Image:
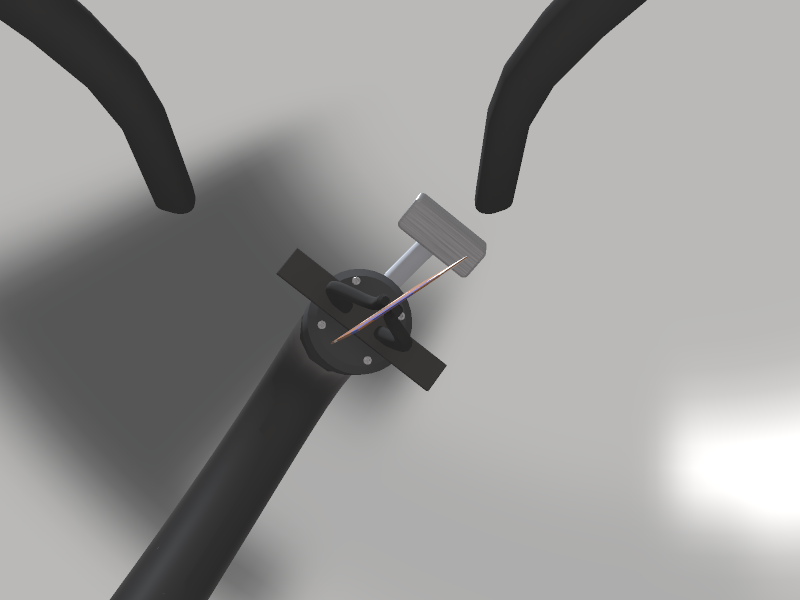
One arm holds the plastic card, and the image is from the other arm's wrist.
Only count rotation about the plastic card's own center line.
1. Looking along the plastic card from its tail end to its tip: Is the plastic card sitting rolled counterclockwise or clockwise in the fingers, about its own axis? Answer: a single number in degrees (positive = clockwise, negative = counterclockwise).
-19

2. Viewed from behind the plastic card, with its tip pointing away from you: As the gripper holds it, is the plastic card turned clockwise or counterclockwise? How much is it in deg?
counterclockwise, 19 degrees
